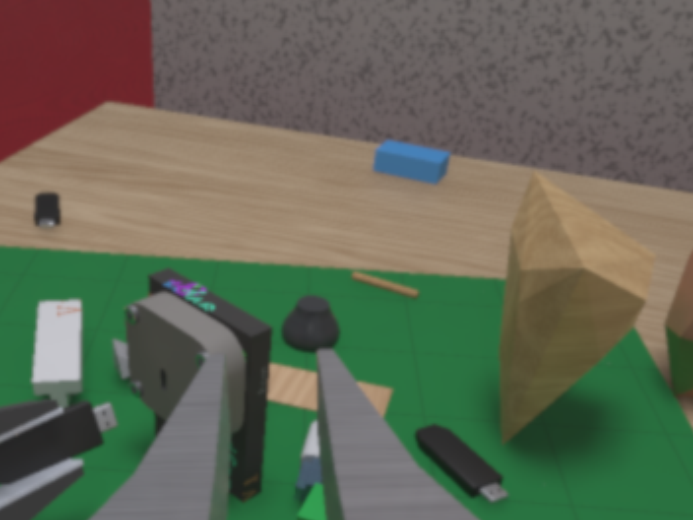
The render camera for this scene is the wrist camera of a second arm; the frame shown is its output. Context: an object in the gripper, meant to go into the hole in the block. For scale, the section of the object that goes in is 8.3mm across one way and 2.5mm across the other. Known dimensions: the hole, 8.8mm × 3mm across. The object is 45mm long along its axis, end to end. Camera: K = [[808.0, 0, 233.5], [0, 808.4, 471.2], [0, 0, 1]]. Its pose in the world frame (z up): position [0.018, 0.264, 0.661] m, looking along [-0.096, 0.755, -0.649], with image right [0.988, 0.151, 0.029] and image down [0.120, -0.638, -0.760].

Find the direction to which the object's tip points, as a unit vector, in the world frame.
[0.67, 0.74, -0.02]
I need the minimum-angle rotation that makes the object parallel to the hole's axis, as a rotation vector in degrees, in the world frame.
[1, -1, 3]
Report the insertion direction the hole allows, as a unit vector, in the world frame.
[0.63, 0.77, 0.00]
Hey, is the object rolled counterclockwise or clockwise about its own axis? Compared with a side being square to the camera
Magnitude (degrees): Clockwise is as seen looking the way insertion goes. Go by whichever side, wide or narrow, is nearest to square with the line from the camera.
Can't tell exactly from this view: probably between 18 deg clockwise and 18 deg counterclockwise. I'd look again from closer, or from another side.
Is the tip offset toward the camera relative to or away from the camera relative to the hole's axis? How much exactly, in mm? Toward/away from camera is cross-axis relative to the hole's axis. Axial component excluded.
toward, 4 mm
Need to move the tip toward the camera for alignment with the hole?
no
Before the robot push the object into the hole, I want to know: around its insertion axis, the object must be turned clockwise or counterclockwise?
Clockwise
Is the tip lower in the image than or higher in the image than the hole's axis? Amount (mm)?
lower, 3 mm
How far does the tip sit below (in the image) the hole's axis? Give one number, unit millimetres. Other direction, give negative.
3
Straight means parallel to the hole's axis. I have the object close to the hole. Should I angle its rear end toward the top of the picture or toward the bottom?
Bottom
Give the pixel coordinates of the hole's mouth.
(163, 380)
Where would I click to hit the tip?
(112, 414)
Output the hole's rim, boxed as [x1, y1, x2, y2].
[160, 368, 166, 391]
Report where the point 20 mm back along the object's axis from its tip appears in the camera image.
(57, 437)
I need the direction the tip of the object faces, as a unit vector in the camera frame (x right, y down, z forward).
[0.77, -0.38, 0.51]
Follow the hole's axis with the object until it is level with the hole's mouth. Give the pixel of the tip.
(173, 386)
